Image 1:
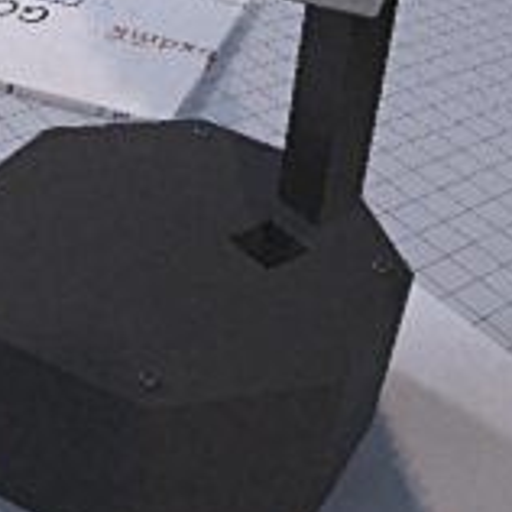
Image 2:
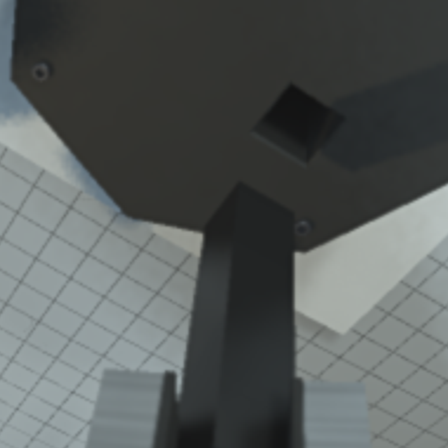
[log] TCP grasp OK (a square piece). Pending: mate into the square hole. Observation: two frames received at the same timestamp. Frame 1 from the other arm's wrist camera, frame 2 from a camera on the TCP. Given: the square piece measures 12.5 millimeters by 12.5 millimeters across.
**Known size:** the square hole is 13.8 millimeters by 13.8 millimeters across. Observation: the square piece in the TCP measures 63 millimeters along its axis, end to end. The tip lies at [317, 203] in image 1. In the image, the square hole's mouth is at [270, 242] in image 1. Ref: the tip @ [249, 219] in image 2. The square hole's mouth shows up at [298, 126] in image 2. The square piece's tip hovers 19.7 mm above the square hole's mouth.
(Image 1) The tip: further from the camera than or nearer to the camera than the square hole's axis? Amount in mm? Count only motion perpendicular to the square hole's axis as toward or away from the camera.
nearer, 9.9 mm
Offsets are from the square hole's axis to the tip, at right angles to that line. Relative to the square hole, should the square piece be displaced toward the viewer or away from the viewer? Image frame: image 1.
Away from the viewer
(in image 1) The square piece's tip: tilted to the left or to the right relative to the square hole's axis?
right
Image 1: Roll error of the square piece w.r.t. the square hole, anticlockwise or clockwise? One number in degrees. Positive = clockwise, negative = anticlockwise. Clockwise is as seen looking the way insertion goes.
-1
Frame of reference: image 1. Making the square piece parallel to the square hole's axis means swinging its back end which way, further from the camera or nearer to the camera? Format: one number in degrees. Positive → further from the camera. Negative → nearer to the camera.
-2
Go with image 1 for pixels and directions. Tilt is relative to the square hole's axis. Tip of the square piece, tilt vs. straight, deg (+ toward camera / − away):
2°
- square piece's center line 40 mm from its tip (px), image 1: [346, 32]
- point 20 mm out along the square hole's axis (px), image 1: [284, 169]
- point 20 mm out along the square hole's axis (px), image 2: [296, 180]
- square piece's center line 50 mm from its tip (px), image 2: [235, 416]
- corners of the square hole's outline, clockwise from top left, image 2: [291, 84], [345, 120], [306, 165], [252, 132]
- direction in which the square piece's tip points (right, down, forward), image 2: [-0.03, -0.49, 0.87]
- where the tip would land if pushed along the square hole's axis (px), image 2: [255, 164]
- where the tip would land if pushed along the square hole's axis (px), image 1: [302, 276]
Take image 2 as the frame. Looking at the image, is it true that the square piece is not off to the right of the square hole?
Yes
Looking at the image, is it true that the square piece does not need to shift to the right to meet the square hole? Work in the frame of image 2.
No
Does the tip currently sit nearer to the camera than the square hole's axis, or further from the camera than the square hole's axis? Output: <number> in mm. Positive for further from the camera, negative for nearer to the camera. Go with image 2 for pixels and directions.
+10.1
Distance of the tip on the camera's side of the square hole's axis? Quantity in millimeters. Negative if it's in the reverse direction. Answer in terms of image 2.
-10.1
